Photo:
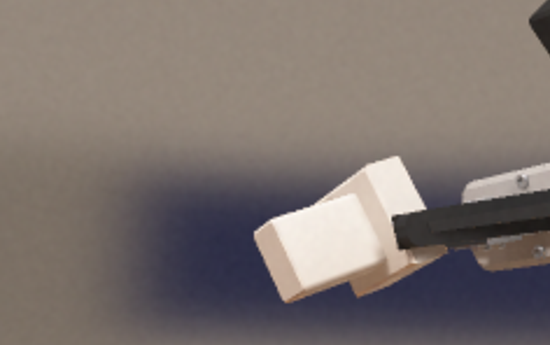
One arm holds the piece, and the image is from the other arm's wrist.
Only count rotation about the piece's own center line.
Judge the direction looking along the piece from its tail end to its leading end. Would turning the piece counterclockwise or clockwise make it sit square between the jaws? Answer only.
Counterclockwise
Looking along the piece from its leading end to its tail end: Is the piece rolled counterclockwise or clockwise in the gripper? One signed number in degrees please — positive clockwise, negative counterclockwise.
-14
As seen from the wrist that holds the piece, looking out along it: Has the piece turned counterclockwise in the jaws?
No
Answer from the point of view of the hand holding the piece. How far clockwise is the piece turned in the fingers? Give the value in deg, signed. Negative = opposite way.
14
